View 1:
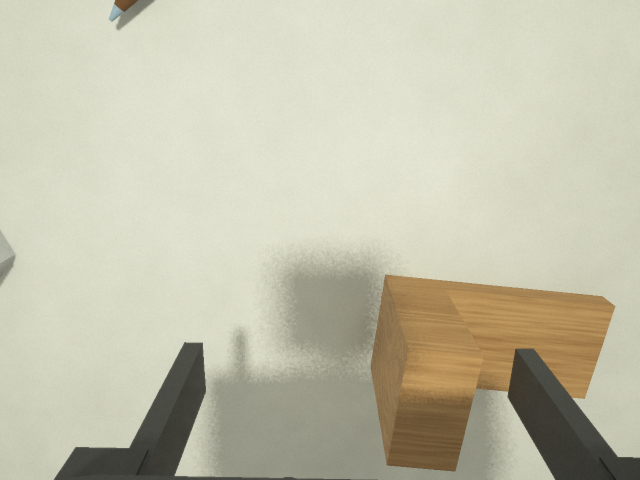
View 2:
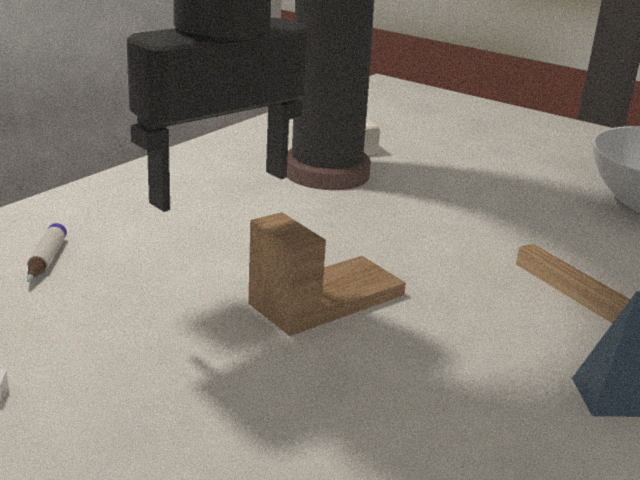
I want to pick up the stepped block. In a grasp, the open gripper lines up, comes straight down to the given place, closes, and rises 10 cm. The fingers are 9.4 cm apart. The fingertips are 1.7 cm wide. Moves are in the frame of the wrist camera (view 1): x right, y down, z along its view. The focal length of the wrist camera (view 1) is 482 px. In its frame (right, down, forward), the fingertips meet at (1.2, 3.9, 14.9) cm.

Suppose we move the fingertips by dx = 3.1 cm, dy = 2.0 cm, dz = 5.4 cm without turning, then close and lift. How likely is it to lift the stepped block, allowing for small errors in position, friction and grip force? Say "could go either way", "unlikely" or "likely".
likely
